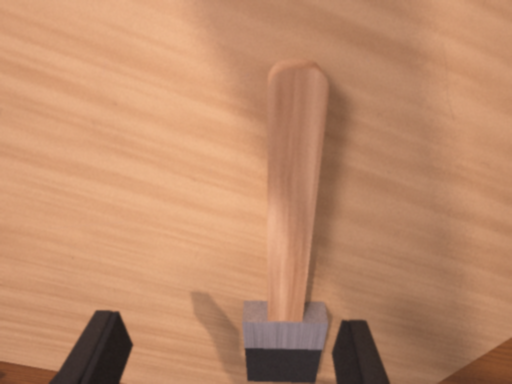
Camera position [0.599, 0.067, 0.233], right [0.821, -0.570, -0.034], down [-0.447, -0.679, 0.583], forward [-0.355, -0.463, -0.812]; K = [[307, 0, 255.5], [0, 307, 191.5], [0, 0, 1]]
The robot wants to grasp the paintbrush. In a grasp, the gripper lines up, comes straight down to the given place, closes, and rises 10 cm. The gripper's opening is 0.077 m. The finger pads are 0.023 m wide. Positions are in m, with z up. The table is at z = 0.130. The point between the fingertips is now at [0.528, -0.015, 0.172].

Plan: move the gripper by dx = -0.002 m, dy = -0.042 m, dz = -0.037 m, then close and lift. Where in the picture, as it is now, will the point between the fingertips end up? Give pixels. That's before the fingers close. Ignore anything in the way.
[283, 304]

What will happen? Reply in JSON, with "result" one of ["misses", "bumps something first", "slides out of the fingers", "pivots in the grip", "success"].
{"result": "success"}
